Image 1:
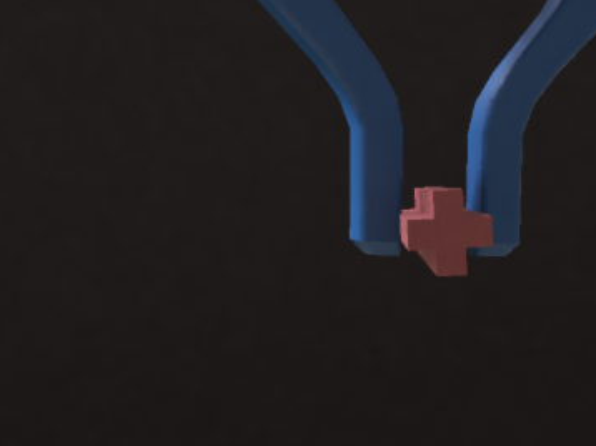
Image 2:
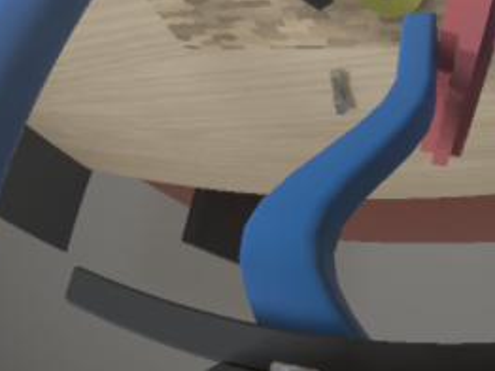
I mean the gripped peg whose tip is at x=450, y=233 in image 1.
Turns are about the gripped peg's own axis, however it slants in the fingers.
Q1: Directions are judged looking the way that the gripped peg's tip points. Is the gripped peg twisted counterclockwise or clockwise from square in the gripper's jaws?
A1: Clockwise
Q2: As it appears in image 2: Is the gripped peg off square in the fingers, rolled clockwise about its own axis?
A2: Yes
